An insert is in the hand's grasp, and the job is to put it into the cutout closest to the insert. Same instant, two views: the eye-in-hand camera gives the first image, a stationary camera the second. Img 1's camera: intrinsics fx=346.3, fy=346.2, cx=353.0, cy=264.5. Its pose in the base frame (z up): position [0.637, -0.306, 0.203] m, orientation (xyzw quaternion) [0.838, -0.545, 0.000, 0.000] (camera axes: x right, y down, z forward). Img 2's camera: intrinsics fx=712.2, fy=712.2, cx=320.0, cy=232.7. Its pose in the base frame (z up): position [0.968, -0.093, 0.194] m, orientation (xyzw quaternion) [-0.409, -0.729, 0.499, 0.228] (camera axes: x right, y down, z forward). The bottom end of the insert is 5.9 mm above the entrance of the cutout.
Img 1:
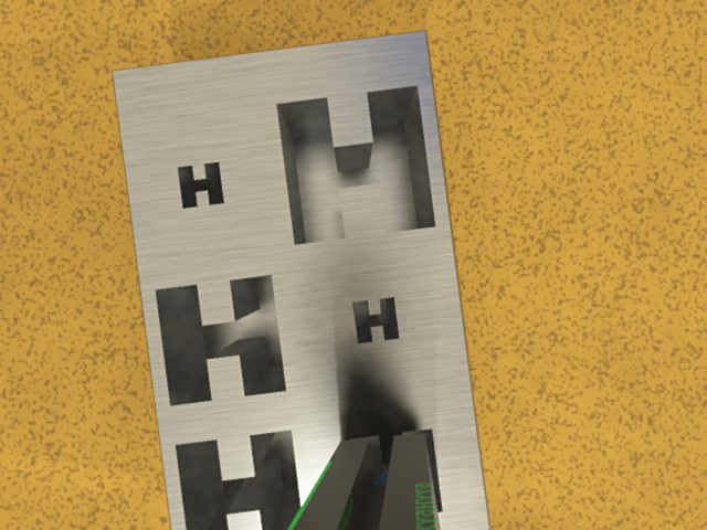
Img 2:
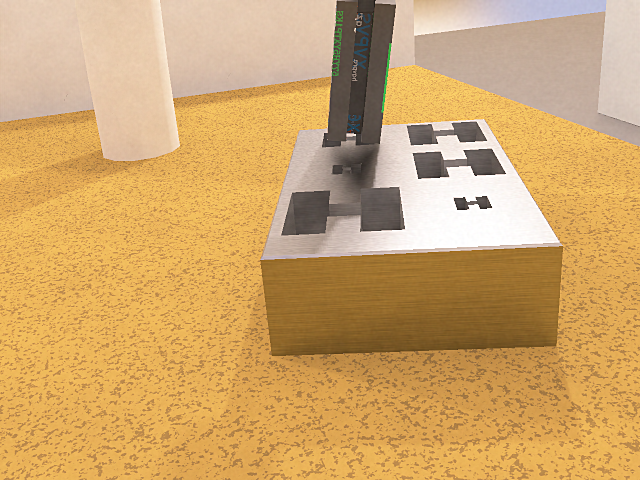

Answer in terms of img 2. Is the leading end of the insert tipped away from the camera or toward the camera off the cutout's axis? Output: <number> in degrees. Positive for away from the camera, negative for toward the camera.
11

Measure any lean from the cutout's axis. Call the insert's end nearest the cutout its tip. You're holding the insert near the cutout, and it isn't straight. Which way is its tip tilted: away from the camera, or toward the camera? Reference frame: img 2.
away

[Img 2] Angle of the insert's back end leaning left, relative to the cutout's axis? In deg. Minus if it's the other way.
-8

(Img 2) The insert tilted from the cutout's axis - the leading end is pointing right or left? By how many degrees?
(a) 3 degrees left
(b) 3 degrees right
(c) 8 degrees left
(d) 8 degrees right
c

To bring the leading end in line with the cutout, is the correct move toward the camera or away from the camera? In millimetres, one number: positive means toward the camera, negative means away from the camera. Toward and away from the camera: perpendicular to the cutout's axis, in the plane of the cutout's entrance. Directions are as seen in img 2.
-1
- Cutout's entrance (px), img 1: [395, 475]
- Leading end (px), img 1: [388, 483]
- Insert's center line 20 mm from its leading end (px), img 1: [384, 508]
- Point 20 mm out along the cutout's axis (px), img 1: [402, 508]
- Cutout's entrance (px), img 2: [348, 138]
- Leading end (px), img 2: [353, 130]
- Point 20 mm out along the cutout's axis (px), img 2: [346, 110]
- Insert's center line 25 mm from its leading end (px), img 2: [356, 97]
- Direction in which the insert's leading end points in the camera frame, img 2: [-0.06, 0.82, 0.56]
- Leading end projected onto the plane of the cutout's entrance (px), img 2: [353, 138]
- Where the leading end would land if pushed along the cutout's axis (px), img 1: [387, 474]
